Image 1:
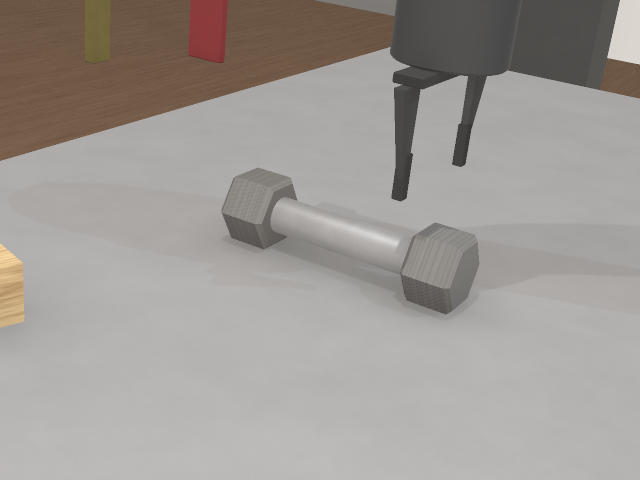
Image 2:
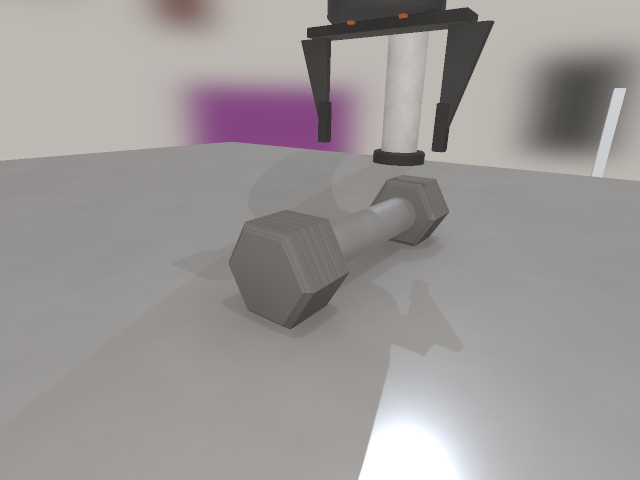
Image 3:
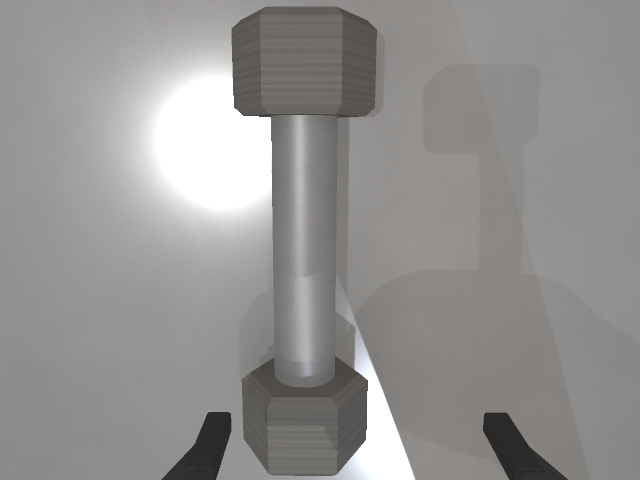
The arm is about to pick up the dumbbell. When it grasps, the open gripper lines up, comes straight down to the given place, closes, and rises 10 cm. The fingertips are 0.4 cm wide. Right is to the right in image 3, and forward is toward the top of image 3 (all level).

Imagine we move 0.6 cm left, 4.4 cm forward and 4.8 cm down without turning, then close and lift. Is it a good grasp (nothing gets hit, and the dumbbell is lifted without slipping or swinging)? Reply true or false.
true
